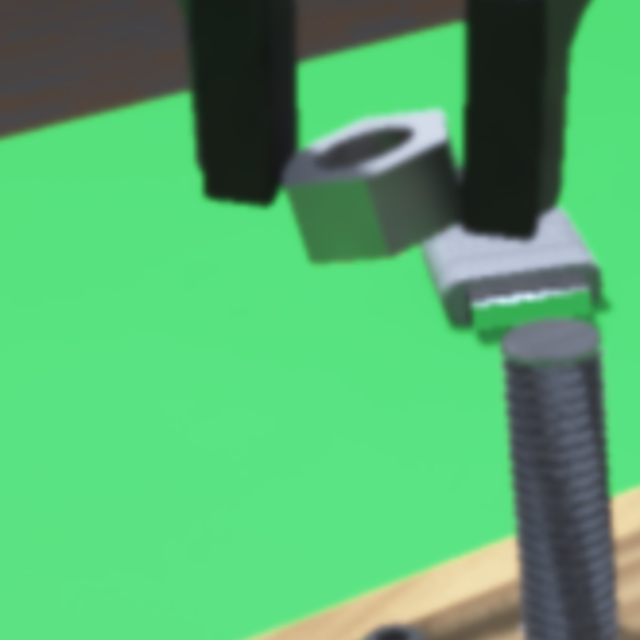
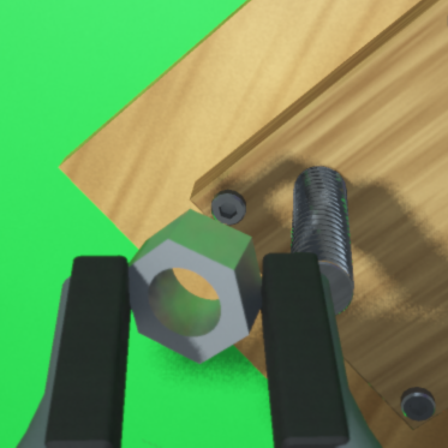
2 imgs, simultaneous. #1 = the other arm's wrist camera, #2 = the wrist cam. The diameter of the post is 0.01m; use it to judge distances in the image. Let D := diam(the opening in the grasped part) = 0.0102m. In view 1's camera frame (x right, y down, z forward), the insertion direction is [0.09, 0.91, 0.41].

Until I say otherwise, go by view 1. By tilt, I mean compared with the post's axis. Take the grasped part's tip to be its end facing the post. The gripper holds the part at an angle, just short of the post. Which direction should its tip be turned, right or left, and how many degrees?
Left, 12 degrees
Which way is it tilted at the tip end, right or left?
right
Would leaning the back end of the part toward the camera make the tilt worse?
No
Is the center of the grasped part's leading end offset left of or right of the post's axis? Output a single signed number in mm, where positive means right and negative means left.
-14.4
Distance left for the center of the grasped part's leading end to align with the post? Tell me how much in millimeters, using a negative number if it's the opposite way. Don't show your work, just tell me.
-14.4
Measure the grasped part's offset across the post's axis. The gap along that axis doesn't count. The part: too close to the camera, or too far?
Too far
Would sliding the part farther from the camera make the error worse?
Yes
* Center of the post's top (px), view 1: [551, 338]
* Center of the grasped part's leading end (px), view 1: [390, 227]
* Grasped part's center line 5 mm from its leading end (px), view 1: [374, 180]
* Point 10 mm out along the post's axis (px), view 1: [544, 239]
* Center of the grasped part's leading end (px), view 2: [205, 267]
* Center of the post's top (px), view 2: [321, 290]
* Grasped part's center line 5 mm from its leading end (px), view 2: [193, 287]
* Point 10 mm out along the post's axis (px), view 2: [321, 333]
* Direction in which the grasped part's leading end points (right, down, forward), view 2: [0.33, -0.27, 0.90]
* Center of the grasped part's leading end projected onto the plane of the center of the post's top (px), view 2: [212, 237]
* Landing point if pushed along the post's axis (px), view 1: [397, 304]
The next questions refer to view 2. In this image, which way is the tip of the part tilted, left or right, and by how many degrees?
Right, 12 degrees
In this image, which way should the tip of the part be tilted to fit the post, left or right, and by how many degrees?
Left, 12 degrees
